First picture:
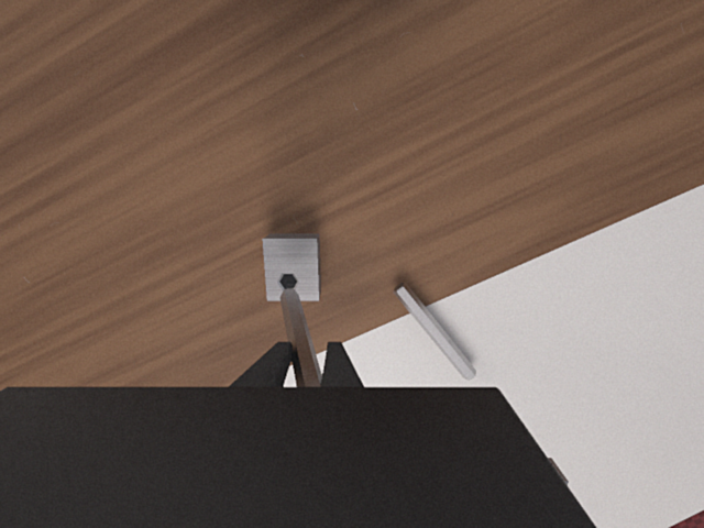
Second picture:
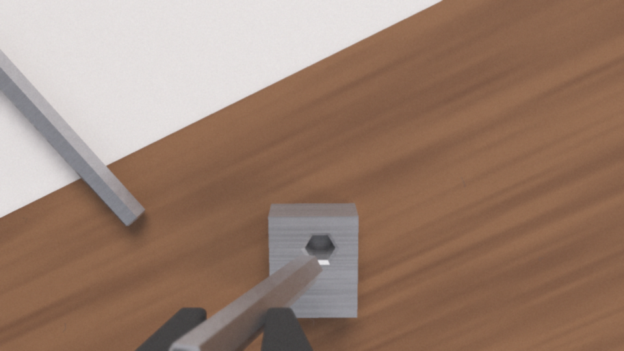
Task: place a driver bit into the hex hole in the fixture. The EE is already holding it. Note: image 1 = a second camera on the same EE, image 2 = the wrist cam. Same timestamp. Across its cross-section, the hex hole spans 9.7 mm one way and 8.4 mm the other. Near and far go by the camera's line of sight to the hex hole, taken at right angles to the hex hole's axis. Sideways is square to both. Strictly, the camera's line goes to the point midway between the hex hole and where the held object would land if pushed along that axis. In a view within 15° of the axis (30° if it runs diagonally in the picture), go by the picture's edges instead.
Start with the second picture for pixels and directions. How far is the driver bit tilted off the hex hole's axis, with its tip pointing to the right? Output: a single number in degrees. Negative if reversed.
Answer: 16
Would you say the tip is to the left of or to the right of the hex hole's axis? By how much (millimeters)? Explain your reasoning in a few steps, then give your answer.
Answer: Tip at (308, 268), hex hole at (320, 248)
Gap along the axis ≈ 18.2 mm
Pushed straight in, it lands at (308, 246)
Its miss has a component of 11.9 px to the left
Scale that way ≈ 3.19 px/mm
Offset = 11.9 / 3.19 = 3.7 mm
Final answer: 3.7 mm left
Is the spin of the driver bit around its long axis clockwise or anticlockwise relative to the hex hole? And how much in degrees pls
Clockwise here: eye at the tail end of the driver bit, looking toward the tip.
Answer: 0°
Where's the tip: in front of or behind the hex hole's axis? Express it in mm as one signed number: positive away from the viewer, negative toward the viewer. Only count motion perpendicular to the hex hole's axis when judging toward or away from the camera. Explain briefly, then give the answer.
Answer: The second picture: tip at (308, 268), hex hole at (320, 248)
The first picture: tip at (289, 295), hex hole at (288, 282)
Let g be the gap along the axis, d the offset away from the second picture's camera, and s the offset to the right in the second picture
s ≈ -3.7 mm
In the second picture it looks 5.3 mm out along the axis: 0.34 g + 0.94 d + 0.03 s = 5.3
In the first picture it looks 5.3 mm out along the axis: 0.36 g - 0.79 d + 0.5 s = 5.3
Solving: g = 18.1 mm, d = -0.8 mm
Final answer: -0.8
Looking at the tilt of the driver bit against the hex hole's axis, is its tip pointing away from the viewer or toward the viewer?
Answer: Away
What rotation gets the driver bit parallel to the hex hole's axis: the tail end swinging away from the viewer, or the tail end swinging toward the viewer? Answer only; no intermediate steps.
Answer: Away
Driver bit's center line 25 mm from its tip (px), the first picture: (295, 323)
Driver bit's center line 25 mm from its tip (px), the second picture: (279, 291)
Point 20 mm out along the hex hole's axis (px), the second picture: (321, 273)
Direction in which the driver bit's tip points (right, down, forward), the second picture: [0.27, -0.07, 0.96]
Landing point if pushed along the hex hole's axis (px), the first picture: (295, 283)
